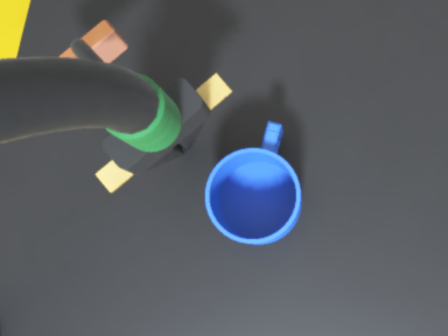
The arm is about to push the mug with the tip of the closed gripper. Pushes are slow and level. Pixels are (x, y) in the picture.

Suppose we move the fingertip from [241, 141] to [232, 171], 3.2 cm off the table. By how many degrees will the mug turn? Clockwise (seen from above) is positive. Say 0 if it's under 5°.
-25

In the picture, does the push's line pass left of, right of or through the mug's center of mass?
Left of it

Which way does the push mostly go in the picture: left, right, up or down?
down
